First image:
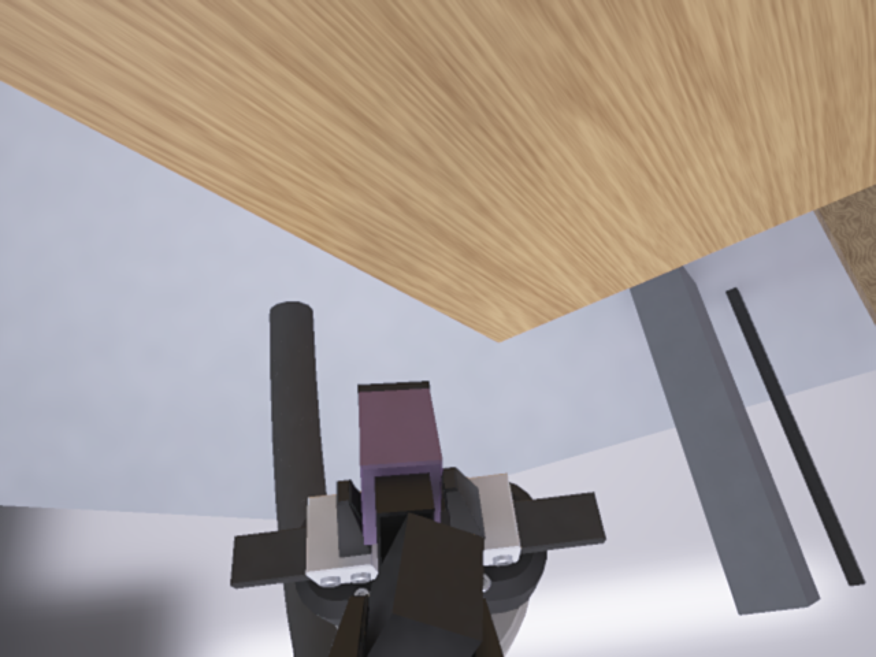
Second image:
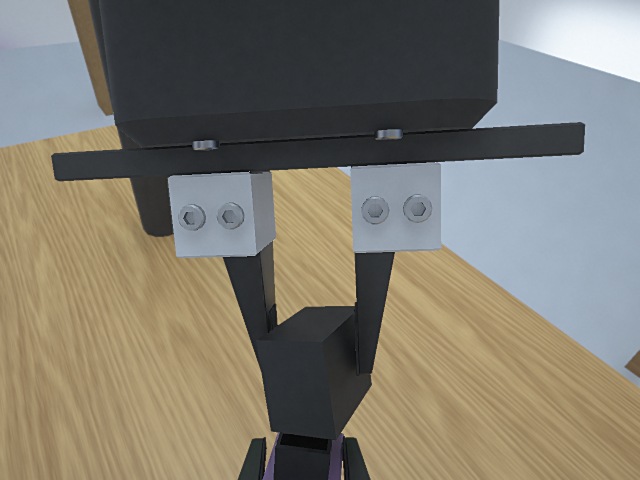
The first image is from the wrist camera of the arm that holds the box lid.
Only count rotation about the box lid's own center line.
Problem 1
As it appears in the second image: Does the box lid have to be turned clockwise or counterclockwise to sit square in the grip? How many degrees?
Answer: counterclockwise, 19°

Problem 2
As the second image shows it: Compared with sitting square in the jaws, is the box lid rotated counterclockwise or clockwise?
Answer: clockwise
